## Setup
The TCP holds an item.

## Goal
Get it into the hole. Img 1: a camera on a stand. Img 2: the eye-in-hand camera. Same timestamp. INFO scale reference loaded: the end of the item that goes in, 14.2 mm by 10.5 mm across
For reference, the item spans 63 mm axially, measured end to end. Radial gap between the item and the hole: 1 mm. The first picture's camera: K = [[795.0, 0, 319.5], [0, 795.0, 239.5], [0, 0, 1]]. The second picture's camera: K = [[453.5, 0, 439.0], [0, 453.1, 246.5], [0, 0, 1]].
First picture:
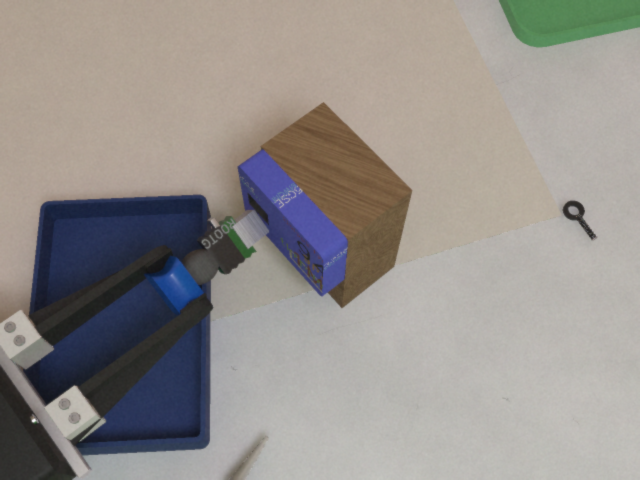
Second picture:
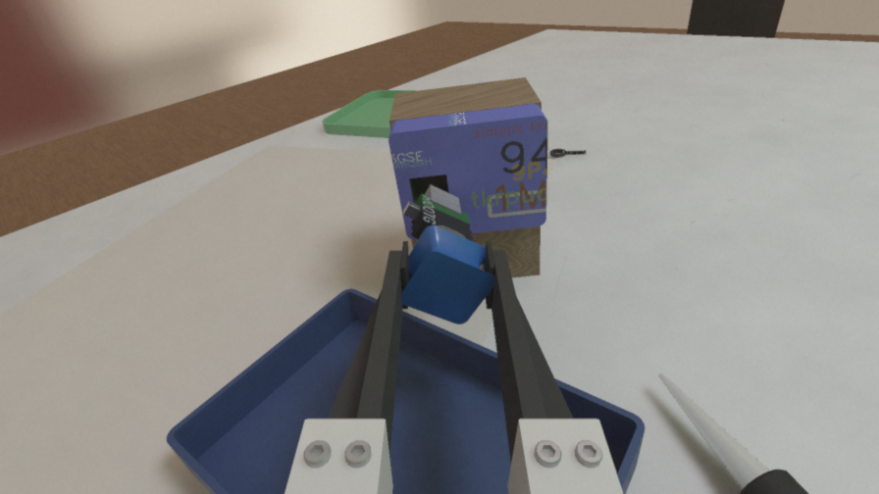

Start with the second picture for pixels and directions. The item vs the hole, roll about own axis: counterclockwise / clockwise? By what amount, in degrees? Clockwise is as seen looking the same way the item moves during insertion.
35 degrees clockwise

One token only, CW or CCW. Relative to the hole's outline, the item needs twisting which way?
CCW

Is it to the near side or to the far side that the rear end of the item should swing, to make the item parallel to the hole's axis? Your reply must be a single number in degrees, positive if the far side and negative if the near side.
0

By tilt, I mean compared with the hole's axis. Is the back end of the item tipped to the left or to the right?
right

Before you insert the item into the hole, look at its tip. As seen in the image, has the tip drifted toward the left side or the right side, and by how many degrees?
The left side, 2 degrees

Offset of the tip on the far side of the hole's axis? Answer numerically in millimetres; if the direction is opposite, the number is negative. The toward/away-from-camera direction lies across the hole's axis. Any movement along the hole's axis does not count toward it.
3.8

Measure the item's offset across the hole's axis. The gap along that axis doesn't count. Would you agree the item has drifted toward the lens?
No

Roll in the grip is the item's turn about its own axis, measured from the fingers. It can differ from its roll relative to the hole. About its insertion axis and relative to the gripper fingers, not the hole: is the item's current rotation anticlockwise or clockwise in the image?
clockwise

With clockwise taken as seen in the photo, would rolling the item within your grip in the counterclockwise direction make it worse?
No
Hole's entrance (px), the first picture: (258, 208)
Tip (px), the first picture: (258, 220)
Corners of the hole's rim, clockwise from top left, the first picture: (247, 192), (267, 214), (268, 224), (249, 203)
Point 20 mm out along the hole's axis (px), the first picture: (227, 231)
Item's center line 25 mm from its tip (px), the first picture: (221, 249)
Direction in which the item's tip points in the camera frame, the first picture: [0.74, -0.61, 0.29]
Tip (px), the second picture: (438, 200)
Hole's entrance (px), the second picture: (429, 189)
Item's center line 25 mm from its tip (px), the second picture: (441, 229)
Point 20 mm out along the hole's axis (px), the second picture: (429, 212)
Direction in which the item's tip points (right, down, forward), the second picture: [-0.05, -0.56, 0.82]
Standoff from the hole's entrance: 2.8 mm
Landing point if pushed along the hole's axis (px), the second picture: (438, 197)
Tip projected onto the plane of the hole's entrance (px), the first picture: (262, 217)

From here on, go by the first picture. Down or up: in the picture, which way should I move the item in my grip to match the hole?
up

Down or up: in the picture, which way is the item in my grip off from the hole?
down

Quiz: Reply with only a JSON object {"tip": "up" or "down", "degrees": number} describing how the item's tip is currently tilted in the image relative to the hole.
{"tip": "up", "degrees": 2}

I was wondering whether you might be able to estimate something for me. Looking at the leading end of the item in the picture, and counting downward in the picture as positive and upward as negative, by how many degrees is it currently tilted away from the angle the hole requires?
-2°
